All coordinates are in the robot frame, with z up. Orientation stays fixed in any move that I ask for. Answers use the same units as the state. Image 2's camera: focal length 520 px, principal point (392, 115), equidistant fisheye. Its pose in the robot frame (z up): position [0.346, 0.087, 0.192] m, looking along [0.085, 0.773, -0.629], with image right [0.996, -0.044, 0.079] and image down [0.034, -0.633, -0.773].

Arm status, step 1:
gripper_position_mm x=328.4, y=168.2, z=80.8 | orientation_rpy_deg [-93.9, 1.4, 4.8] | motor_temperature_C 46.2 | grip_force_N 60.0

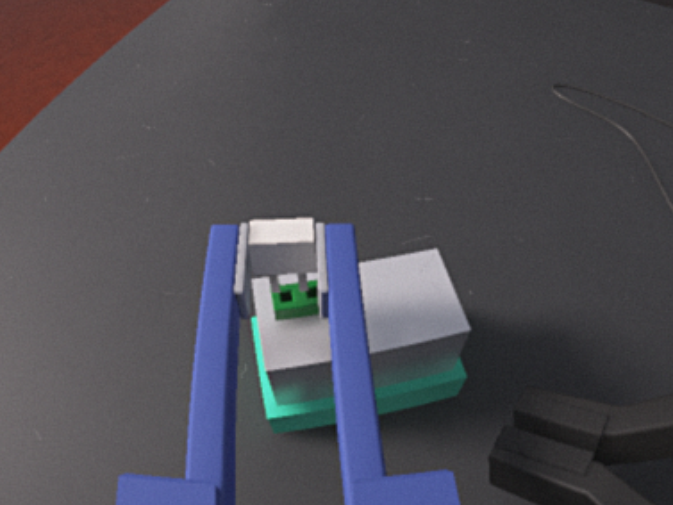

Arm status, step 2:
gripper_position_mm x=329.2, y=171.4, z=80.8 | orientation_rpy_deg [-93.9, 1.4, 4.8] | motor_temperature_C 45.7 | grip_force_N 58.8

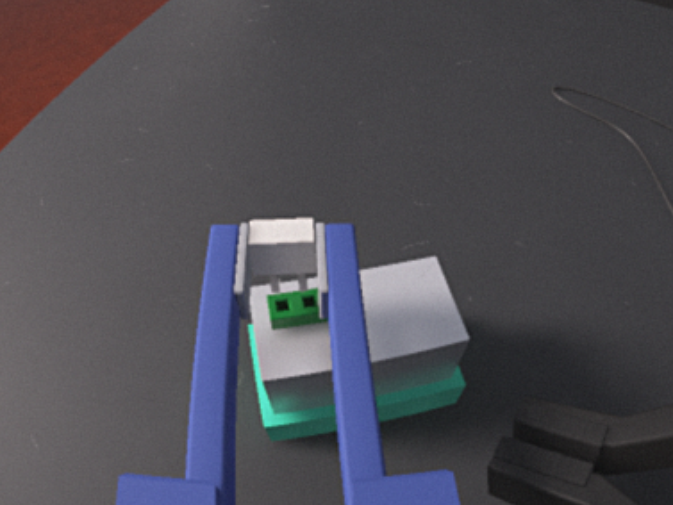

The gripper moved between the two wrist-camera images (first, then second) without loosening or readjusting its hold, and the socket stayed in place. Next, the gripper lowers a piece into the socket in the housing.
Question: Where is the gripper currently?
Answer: x=329.2, y=171.4, z=80.8
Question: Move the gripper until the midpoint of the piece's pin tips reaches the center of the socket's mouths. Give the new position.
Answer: x=330.7, y=170.6, z=74.1
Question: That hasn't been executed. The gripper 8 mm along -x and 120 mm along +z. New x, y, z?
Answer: x=321.2, y=171.4, z=200.8
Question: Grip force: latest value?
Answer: 58.8 N
